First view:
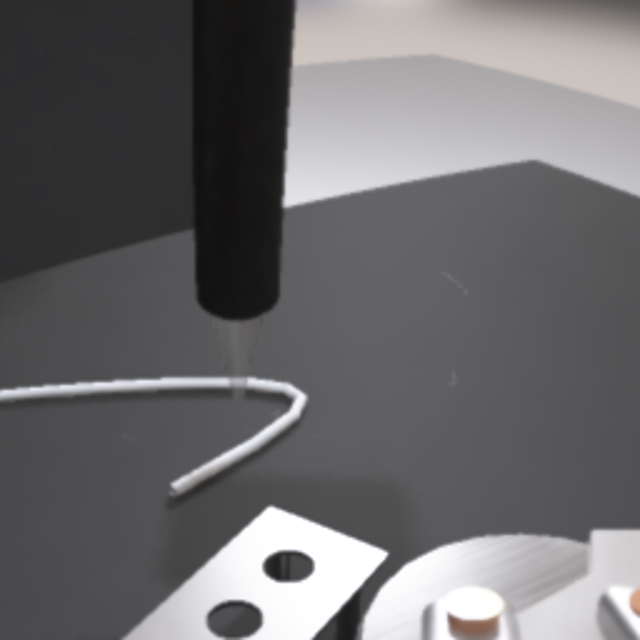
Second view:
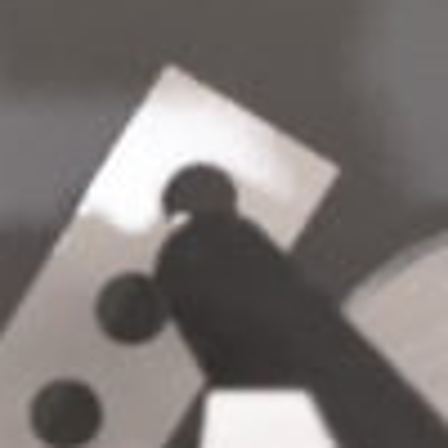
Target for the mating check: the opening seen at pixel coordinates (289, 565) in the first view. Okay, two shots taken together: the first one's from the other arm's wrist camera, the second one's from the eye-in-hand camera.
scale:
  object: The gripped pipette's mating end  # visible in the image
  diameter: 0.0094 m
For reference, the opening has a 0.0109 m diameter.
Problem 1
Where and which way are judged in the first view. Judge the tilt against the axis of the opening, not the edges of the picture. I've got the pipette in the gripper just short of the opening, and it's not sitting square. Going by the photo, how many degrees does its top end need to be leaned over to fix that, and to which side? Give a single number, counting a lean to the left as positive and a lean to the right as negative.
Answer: 2°
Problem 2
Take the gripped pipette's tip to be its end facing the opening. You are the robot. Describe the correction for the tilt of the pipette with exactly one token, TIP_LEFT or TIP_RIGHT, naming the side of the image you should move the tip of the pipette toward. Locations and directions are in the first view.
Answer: TIP_RIGHT
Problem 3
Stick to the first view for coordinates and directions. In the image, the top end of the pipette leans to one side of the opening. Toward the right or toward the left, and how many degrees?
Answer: Toward the right, 2°
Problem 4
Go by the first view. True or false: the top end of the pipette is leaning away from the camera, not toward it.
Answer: False
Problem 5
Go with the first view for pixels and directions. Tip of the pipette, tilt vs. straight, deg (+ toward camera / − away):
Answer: -14°
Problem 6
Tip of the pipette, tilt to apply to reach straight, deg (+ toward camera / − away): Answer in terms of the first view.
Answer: 14°
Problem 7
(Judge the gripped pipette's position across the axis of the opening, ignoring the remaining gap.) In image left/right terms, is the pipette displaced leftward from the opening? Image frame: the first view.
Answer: Yes
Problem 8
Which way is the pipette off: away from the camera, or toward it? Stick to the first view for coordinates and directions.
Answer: toward
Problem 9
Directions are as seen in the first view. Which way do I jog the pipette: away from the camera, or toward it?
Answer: away
